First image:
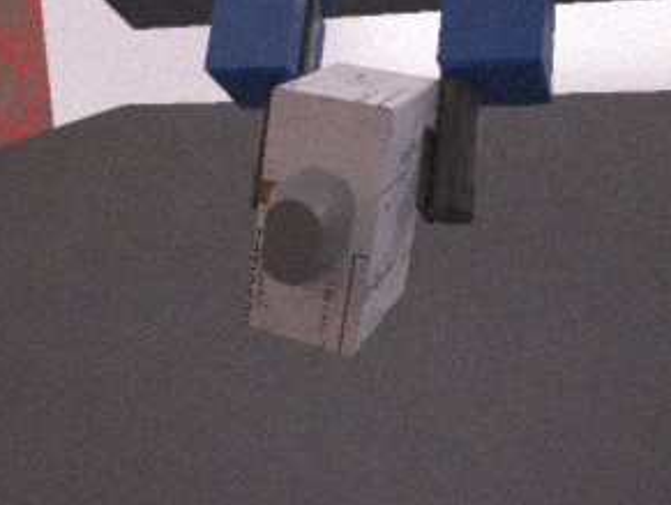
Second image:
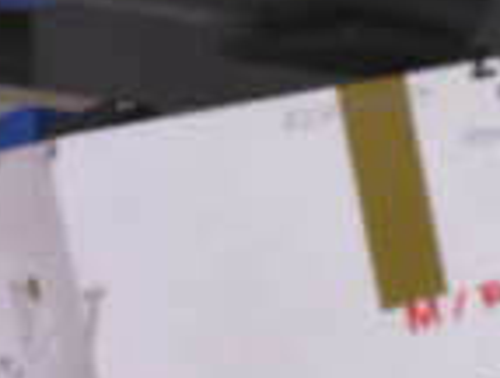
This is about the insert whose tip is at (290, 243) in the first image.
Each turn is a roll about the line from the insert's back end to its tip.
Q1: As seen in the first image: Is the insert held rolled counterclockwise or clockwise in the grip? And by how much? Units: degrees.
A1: Clockwise, 11 deg
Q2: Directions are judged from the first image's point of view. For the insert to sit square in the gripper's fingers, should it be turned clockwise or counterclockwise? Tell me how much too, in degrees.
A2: Counterclockwise, 11 deg
